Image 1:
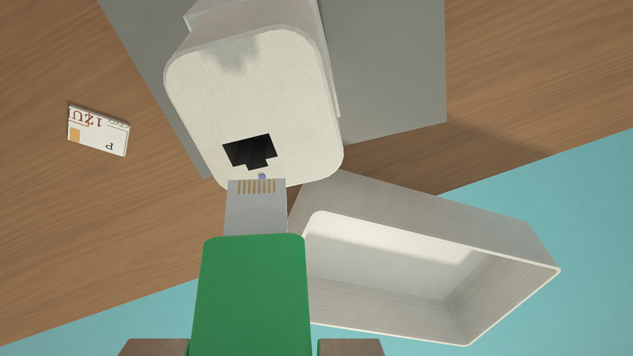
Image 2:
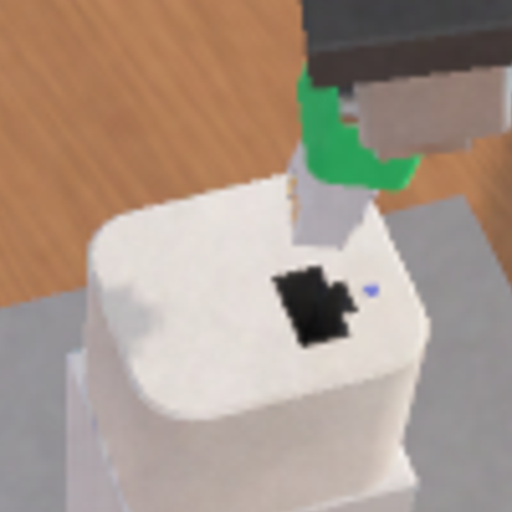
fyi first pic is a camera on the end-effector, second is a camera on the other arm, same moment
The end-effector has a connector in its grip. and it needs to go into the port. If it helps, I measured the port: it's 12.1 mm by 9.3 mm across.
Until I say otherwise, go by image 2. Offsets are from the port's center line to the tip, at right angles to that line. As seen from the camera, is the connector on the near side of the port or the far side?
far
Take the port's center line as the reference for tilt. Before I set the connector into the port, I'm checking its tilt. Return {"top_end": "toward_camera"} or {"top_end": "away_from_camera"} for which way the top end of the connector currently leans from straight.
{"top_end": "away_from_camera"}
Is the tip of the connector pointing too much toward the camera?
Yes
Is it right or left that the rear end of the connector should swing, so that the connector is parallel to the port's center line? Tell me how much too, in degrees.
left, 11 degrees
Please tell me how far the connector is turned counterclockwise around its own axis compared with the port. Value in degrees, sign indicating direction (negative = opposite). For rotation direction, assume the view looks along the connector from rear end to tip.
-16
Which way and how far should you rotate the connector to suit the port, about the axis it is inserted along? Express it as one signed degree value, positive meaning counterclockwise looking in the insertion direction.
+16°
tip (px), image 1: [258, 188]
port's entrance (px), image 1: [250, 150]
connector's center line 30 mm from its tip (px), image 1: [254, 334]
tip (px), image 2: [313, 213]
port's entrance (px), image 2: [310, 306]
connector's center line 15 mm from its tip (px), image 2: [350, 135]
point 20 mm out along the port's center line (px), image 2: [326, 214]
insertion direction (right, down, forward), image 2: [0.05, 0.55, 0.84]
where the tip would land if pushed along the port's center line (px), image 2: [301, 285]
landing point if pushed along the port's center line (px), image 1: [264, 147]
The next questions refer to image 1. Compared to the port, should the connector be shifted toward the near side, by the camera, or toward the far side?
Toward the far side, 1.6 mm.
